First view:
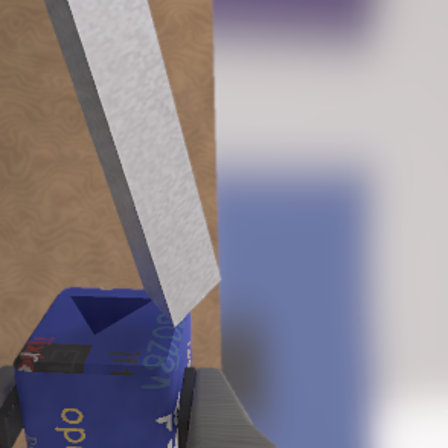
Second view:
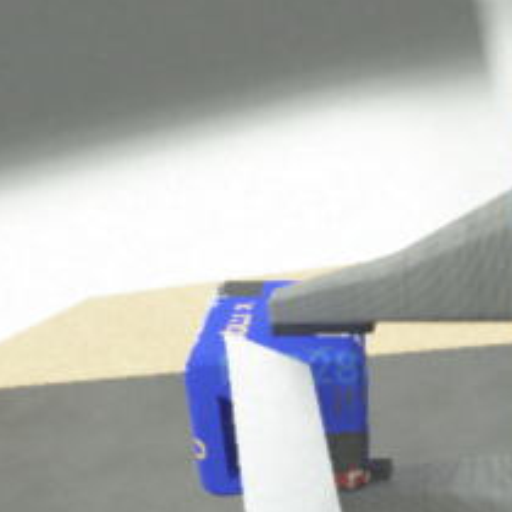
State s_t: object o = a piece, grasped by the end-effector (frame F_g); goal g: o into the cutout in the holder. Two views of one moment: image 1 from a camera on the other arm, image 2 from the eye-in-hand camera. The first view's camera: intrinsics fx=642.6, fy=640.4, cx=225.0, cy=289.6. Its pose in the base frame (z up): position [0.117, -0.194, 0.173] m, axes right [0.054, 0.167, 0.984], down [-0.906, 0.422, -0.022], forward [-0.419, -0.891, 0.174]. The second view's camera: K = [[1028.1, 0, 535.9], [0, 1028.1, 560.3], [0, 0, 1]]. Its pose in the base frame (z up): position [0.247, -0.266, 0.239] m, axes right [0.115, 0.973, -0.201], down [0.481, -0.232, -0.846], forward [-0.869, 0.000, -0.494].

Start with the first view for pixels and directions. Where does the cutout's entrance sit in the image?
(107, 308)
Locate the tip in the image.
(180, 300)
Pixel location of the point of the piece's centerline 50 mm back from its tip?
(100, 42)
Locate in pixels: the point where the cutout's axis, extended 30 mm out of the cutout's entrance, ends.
(94, 166)
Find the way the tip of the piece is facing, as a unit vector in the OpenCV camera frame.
[0.21, 0.81, 0.54]
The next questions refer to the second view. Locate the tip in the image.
(257, 367)
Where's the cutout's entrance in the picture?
(251, 437)
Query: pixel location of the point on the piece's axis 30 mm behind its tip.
(272, 468)
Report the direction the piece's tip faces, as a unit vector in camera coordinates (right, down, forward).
[-0.27, -0.68, 0.69]
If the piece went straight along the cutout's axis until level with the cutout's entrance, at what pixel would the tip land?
(259, 359)
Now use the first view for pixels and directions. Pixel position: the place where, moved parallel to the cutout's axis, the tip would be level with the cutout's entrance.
(181, 318)
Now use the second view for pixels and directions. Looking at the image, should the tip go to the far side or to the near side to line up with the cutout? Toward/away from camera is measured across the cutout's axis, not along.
far side
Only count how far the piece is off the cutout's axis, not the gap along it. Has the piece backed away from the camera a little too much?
No
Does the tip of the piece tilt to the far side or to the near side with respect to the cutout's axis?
near side
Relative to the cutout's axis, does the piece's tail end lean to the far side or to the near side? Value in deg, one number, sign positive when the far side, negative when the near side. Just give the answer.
9.2
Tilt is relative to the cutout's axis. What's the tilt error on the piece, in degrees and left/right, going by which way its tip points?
11.2° left
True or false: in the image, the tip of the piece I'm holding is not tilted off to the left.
False
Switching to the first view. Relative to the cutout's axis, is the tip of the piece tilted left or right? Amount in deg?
right, 13.4 deg
